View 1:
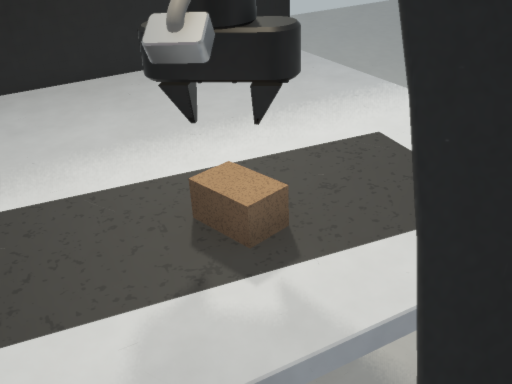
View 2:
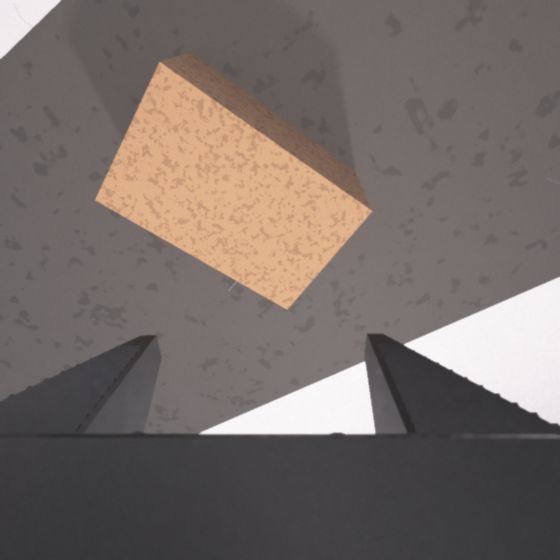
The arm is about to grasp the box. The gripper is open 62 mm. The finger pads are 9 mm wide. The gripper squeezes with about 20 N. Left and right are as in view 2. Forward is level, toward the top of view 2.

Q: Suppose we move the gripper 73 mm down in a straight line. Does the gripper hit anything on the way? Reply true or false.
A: true
